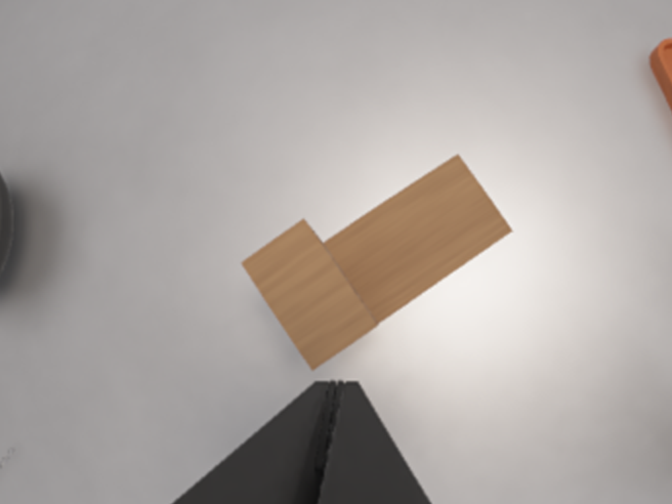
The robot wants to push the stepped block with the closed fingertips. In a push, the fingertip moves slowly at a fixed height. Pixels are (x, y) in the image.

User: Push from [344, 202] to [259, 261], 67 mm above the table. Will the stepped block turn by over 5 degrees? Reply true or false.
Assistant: true
